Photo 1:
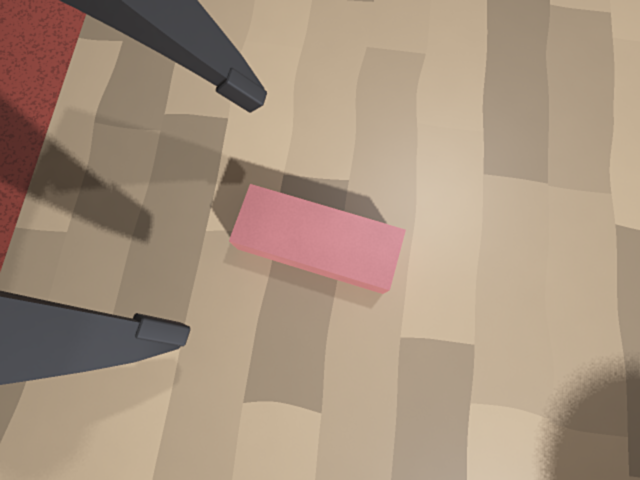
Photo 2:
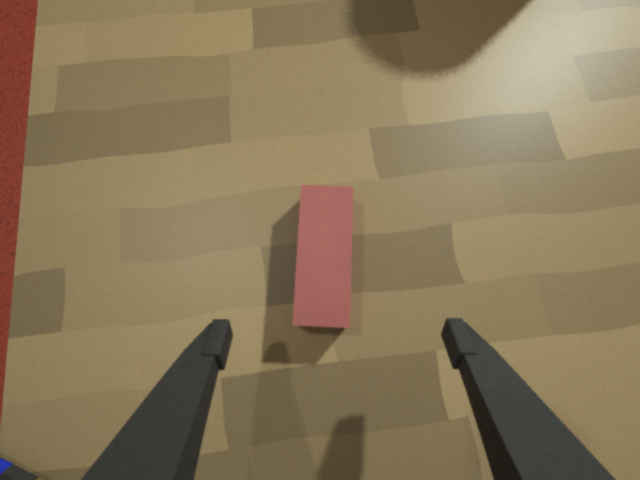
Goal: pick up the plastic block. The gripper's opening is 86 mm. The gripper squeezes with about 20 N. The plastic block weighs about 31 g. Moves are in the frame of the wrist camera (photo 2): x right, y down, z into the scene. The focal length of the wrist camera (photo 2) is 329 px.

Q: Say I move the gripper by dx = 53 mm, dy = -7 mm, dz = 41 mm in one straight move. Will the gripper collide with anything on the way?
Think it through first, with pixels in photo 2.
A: Path of the gripper's tip: (337, 326) to (431, 292)
Height above the table: 41 mm to 2 mm
After 34 mm, a finger hits the plastic block at (293, 315).
Answer: Yes.
